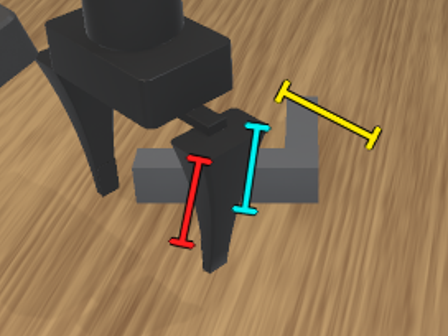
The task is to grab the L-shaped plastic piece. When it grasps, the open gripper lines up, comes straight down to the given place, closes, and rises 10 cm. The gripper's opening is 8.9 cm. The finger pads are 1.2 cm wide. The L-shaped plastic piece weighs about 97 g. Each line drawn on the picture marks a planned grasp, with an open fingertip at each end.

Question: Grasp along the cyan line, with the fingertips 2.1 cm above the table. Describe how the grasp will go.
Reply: It's held firmly, and lifts cleanly.
